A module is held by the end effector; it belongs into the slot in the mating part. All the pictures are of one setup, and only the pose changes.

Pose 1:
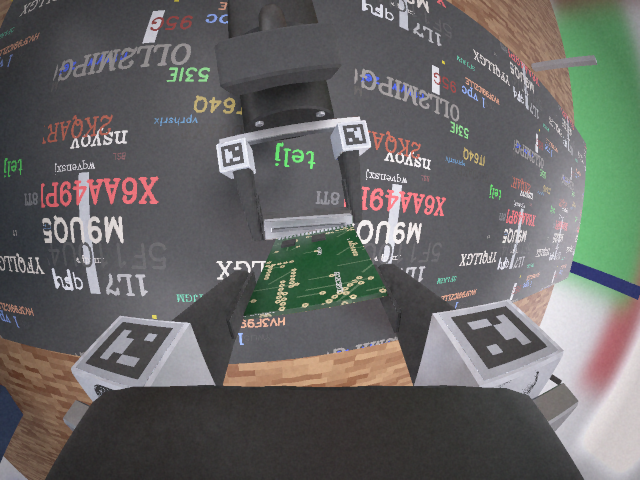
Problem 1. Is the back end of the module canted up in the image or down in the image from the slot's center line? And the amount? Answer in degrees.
Down, 3°

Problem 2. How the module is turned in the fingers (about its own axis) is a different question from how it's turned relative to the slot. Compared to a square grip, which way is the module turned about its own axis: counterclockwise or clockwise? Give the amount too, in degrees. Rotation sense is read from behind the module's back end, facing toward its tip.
Counterclockwise, 8°

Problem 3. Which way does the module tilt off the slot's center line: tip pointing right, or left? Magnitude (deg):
Right, 6°

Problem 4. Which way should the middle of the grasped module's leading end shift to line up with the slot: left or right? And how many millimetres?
Left, 2 mm

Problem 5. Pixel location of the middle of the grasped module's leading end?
(313, 232)

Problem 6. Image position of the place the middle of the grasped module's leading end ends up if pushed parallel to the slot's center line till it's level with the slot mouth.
(312, 229)

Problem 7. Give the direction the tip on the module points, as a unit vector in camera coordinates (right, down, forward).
[-0.02, -0.32, 0.95]

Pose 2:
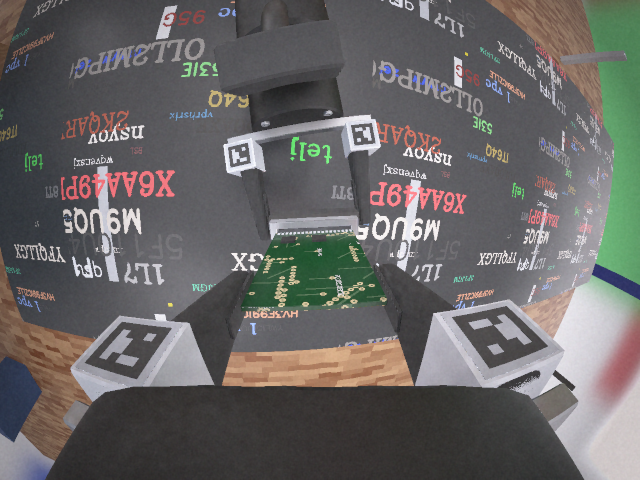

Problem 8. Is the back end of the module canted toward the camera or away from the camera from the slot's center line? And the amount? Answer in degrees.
0°

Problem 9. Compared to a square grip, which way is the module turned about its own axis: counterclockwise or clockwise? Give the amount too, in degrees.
0°

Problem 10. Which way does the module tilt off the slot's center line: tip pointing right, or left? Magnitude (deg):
0°

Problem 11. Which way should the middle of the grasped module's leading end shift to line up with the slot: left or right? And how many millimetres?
0 mm

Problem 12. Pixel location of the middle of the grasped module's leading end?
(313, 232)

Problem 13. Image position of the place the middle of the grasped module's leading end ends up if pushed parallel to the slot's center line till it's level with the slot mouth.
(314, 229)

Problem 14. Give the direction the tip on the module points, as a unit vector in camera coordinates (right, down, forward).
[-0.02, -0.32, 0.95]

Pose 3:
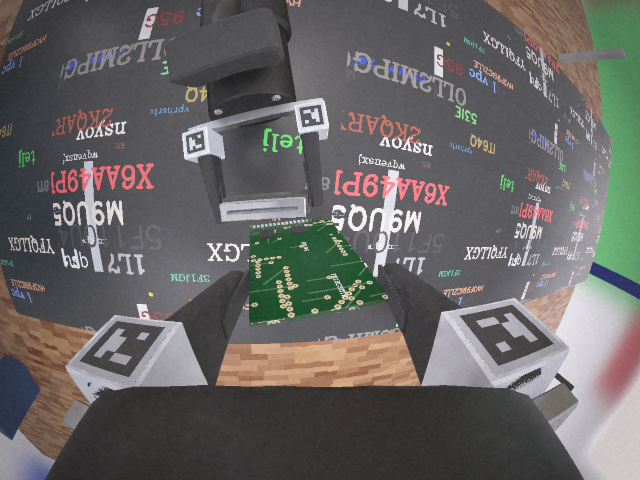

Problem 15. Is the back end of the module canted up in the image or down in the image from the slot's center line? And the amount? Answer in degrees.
Down, 7°

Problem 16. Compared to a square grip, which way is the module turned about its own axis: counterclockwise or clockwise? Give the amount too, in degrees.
Clockwise, 1°

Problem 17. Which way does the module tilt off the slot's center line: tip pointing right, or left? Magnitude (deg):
Left, 12°

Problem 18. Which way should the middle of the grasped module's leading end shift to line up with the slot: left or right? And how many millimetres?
Left, 16 mm

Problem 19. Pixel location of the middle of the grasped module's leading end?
(289, 222)

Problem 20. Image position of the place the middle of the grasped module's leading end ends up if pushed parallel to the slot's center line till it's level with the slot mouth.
(291, 217)

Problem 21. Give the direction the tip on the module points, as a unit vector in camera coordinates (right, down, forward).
[-0.24, -0.42, 0.88]

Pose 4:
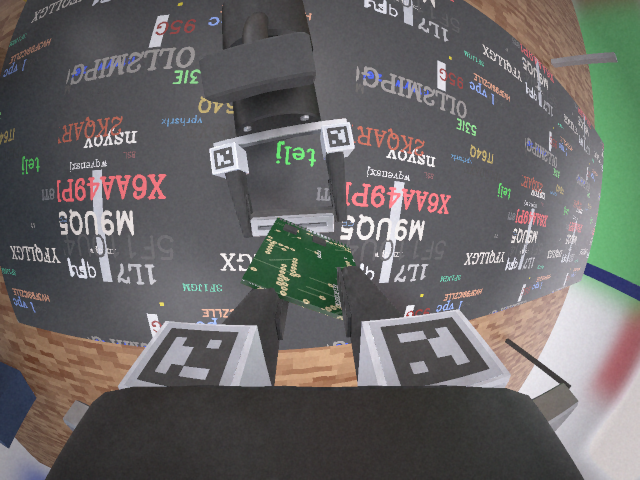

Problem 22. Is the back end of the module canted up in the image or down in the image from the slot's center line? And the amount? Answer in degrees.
Down, 1°

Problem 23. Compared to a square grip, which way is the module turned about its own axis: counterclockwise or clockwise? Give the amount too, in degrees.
Clockwise, 26°

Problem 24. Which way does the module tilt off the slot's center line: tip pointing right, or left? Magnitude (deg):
Right, 2°

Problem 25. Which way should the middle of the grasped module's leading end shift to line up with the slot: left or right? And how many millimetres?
Left, 12 mm

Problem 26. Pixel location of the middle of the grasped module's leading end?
(313, 232)

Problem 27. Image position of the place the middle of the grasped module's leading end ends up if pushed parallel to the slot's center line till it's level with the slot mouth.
(312, 225)

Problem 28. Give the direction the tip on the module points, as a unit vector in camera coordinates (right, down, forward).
[-0.02, -0.32, 0.95]

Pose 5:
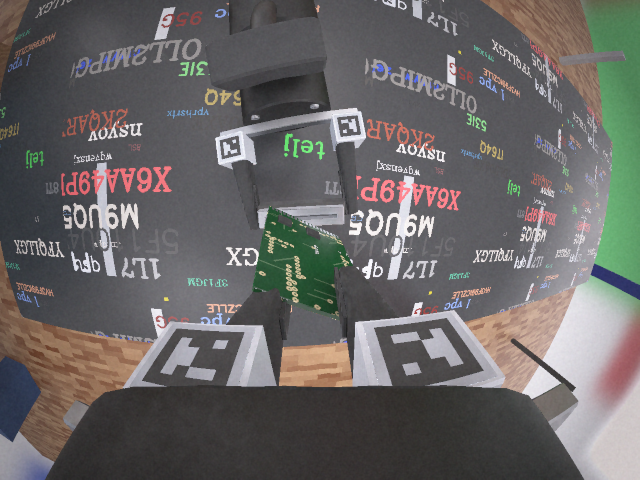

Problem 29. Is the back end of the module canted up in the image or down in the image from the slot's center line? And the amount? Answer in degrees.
Down, 7°

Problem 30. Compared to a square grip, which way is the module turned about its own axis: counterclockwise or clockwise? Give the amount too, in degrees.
Clockwise, 30°

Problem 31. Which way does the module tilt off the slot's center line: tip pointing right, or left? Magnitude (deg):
Left, 6°

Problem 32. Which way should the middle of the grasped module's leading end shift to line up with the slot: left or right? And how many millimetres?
Left, 3 mm

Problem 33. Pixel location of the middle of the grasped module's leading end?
(304, 222)

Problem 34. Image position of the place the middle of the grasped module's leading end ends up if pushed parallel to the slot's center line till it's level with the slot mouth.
(305, 217)

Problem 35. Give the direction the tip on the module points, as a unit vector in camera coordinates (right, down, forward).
[-0.12, -0.41, 0.90]

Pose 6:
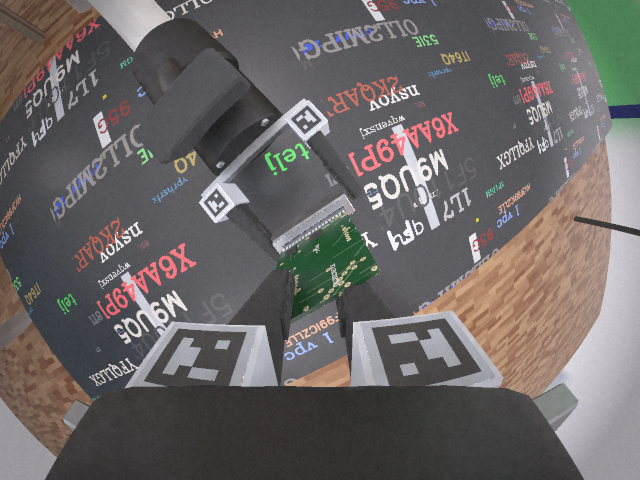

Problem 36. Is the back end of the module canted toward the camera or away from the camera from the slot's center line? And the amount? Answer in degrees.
0°

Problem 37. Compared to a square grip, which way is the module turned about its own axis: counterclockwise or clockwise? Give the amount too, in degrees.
Counterclockwise, 31°

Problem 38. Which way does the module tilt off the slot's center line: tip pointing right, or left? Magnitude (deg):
0°

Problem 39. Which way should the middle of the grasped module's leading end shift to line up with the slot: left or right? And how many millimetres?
0 mm

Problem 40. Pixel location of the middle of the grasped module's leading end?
(313, 231)

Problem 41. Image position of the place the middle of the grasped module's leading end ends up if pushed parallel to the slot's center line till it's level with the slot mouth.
(313, 228)

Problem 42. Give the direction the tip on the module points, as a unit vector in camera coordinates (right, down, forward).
[-0.03, -0.33, 0.94]

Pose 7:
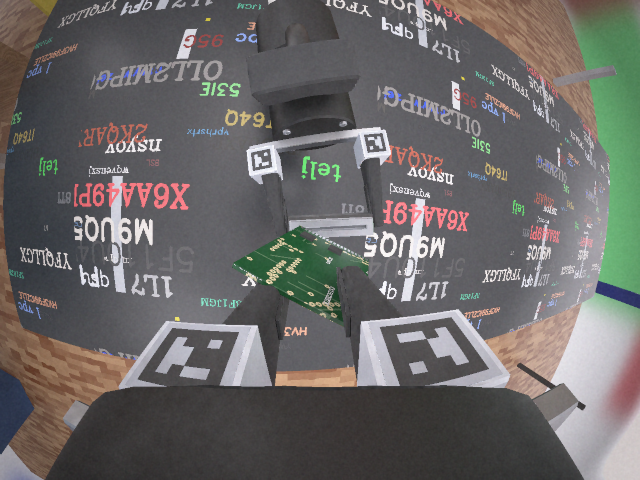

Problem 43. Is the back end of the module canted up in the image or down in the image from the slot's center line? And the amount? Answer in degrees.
Down, 1°

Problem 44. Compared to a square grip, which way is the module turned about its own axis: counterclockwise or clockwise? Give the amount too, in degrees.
Clockwise, 27°

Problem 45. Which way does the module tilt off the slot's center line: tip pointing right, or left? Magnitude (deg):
Right, 12°

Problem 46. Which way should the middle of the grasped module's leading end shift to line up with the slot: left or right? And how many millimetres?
0 mm

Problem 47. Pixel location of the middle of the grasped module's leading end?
(333, 243)

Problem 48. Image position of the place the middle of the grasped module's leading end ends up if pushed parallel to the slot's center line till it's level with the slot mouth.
(332, 238)

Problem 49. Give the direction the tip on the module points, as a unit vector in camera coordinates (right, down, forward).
[0.20, -0.20, 0.96]

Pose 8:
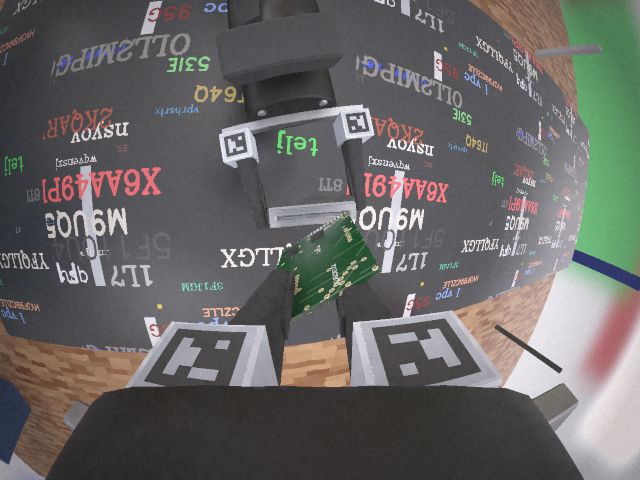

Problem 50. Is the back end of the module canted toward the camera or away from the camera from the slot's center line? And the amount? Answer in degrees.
Toward, 2°

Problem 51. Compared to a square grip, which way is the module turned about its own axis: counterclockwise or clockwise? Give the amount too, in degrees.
Counterclockwise, 31°

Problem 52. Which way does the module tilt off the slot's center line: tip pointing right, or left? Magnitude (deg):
Right, 5°

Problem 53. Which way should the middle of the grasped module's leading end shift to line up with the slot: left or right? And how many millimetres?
Right, 2 mm

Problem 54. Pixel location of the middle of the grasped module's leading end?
(314, 232)

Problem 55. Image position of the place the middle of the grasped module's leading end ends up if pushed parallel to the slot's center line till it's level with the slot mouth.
(312, 227)

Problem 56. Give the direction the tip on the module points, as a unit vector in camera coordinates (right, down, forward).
[-0.02, -0.32, 0.95]
